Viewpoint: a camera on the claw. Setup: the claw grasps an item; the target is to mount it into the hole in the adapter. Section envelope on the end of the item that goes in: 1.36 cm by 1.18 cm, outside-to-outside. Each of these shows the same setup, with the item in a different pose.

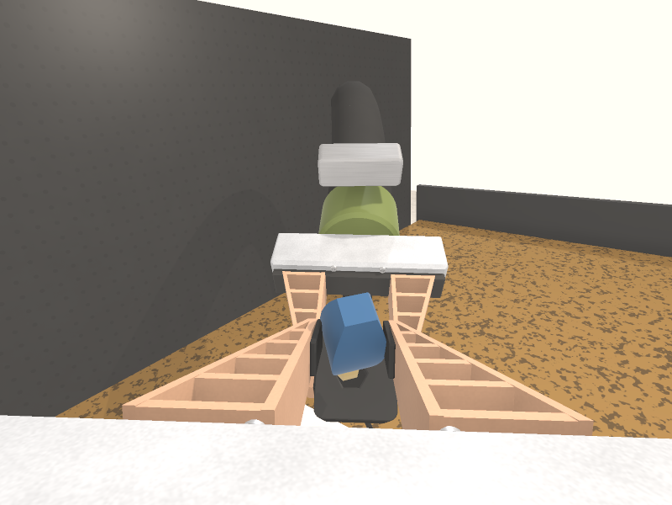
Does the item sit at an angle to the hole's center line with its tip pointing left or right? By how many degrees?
4.4° left
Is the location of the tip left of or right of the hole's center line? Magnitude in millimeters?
2.3 mm left
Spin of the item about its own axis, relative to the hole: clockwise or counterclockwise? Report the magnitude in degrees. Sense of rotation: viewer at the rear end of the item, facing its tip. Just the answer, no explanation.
16.2° counterclockwise
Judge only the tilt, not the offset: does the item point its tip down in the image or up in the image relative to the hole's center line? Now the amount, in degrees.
10.9° down
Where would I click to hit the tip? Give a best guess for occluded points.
(346, 367)
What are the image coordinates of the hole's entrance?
(351, 372)

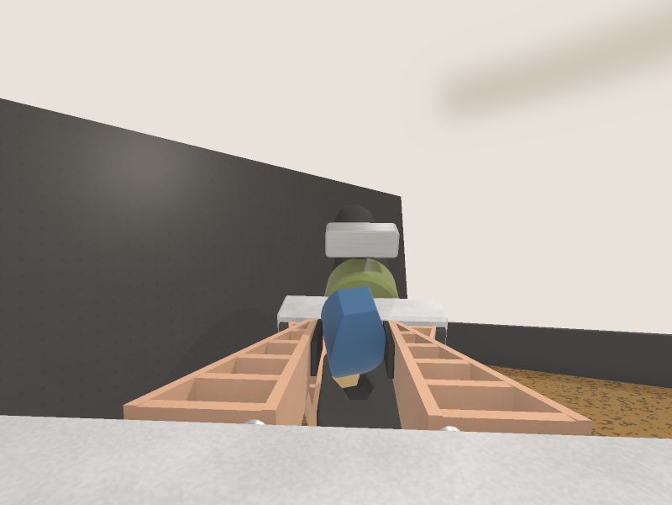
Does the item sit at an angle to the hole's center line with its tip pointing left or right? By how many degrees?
3.8° left
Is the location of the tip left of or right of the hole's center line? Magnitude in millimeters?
5.4 mm left
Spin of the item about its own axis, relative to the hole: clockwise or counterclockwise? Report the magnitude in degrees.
14.9° counterclockwise
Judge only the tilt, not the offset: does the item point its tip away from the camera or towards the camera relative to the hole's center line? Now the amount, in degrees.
6.0° away
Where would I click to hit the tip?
(346, 375)
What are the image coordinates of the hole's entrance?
(357, 386)

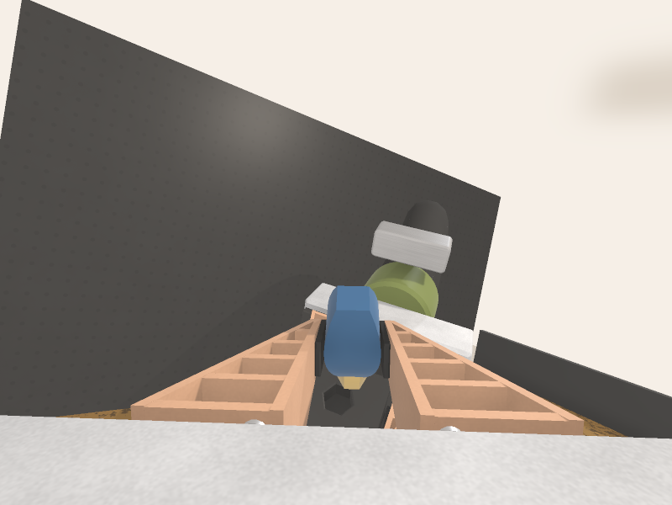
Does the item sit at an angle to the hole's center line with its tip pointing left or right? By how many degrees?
1.5° right
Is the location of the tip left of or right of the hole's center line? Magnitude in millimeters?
6.1 mm right
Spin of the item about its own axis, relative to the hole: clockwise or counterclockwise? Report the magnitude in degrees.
19.5° counterclockwise
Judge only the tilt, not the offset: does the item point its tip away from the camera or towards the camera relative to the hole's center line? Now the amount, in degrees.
0.2° towards
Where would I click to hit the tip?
(351, 377)
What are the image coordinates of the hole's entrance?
(338, 398)

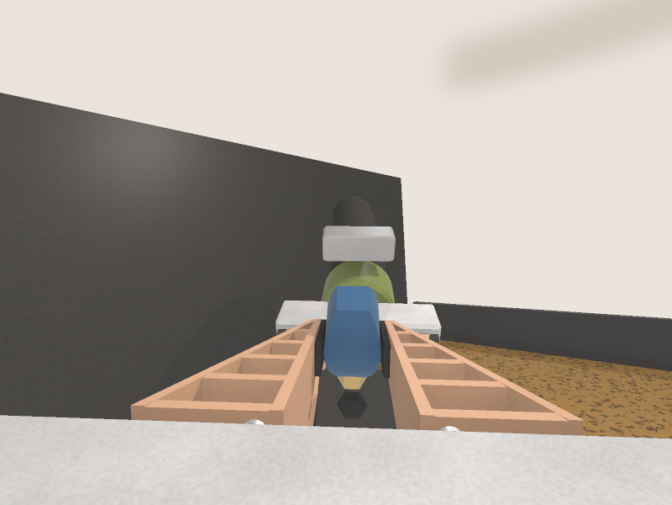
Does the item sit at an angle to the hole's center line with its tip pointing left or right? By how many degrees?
0.0°
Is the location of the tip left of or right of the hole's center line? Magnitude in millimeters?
0.0 mm
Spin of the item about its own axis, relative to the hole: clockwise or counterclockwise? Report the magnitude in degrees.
0.0°
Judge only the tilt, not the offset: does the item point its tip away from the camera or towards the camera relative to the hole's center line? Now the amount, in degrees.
0.0°
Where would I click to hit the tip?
(351, 377)
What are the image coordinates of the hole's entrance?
(351, 404)

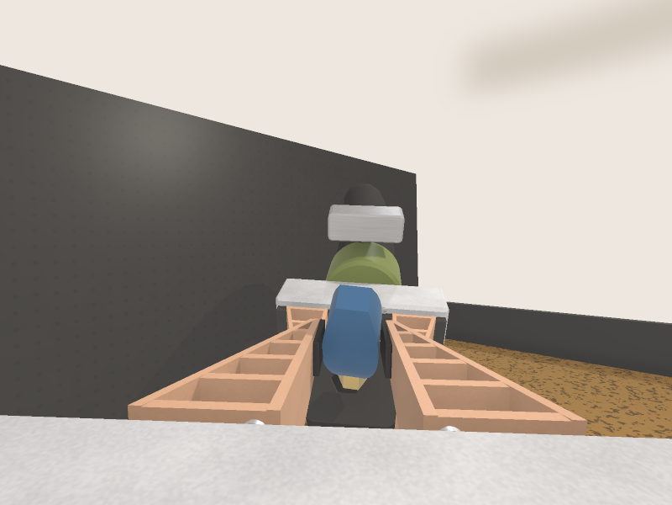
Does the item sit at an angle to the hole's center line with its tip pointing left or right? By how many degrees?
0.0°
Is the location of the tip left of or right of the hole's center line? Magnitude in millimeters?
2.3 mm right
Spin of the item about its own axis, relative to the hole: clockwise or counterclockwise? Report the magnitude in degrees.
3.7° clockwise
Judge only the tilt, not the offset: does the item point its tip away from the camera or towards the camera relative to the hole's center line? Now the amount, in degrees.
0.0°
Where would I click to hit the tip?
(352, 377)
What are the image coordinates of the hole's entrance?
(347, 378)

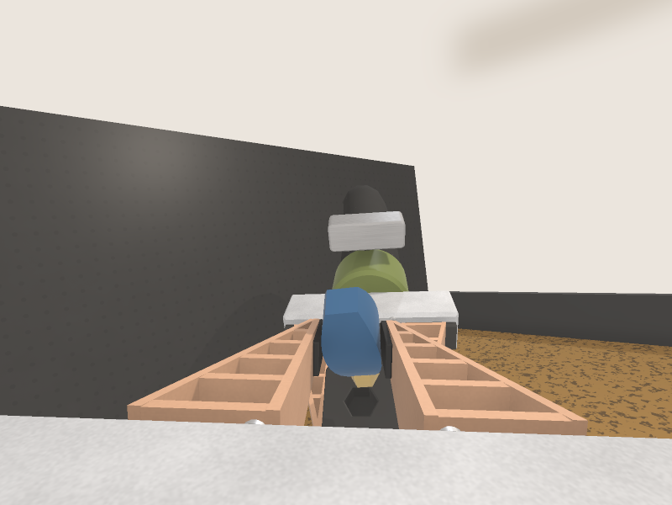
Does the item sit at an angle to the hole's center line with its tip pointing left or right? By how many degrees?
5.7° right
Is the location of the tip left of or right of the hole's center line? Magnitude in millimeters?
3.2 mm right
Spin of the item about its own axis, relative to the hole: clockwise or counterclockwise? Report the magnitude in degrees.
0.1° counterclockwise
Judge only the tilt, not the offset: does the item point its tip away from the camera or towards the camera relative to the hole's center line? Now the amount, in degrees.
0.6° away
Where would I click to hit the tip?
(364, 375)
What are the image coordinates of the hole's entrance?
(360, 400)

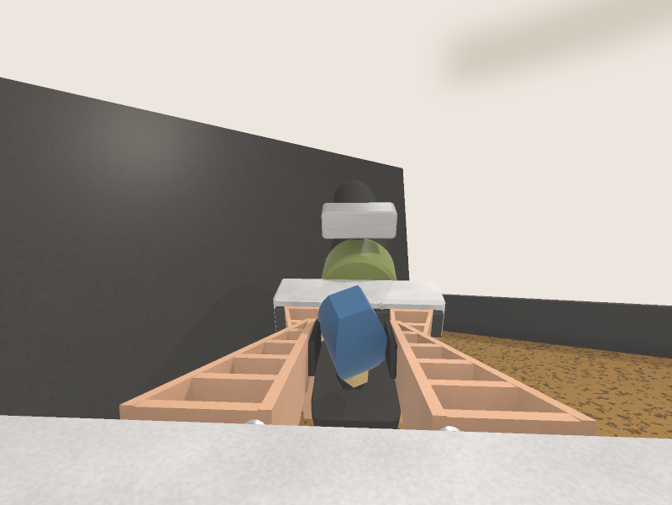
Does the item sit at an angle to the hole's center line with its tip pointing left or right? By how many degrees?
2.6° right
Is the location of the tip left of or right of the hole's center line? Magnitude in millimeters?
2.0 mm right
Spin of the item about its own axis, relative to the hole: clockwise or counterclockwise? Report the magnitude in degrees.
23.7° counterclockwise
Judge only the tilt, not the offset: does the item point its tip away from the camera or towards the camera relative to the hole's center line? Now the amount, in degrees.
2.8° away
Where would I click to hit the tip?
(355, 374)
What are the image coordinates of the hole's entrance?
(351, 375)

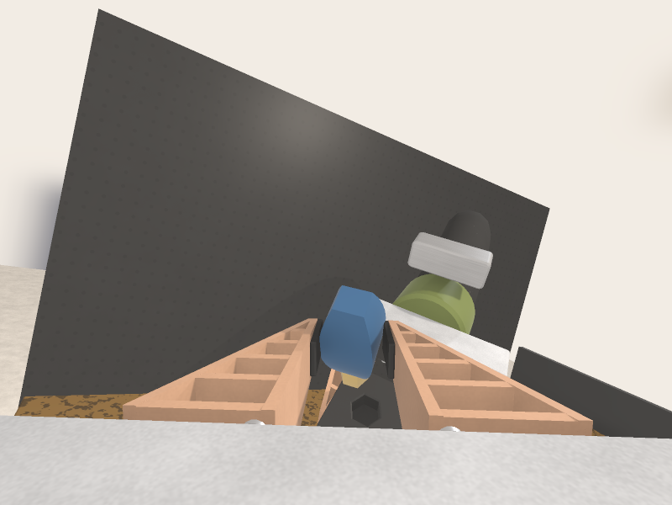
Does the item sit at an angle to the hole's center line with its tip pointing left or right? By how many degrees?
1.1° right
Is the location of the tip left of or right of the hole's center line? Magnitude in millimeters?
6.4 mm left
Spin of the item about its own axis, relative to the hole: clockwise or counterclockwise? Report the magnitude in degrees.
9.4° counterclockwise
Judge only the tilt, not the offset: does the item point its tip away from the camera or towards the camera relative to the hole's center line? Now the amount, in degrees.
2.6° away
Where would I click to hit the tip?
(354, 374)
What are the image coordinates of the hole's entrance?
(365, 409)
